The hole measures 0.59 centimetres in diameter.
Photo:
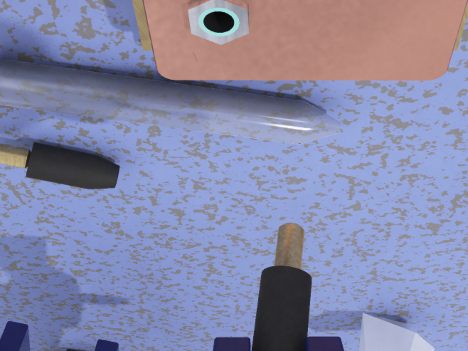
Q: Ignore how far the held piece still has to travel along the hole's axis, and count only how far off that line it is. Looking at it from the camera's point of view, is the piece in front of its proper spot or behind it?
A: behind
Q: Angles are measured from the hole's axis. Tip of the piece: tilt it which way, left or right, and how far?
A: 6° to the left
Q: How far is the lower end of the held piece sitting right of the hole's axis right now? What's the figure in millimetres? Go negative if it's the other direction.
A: +15.5
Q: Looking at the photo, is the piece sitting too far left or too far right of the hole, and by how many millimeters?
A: Too far right, 15.5 mm
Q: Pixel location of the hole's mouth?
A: (218, 22)
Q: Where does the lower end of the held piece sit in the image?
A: (291, 226)
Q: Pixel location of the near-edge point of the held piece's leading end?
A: (292, 222)
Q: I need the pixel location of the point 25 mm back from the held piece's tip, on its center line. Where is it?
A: (279, 347)
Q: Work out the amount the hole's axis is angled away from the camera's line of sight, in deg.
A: 46°
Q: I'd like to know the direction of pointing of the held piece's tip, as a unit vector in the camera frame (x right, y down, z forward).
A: [0.15, -0.78, 0.61]
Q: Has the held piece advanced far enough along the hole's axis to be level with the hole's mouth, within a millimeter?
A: No
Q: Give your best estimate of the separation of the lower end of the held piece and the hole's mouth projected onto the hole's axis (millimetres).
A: 23.4 mm
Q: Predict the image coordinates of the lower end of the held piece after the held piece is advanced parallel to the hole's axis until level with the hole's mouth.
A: (290, 134)
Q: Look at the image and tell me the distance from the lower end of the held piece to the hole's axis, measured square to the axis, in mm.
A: 39.6 mm
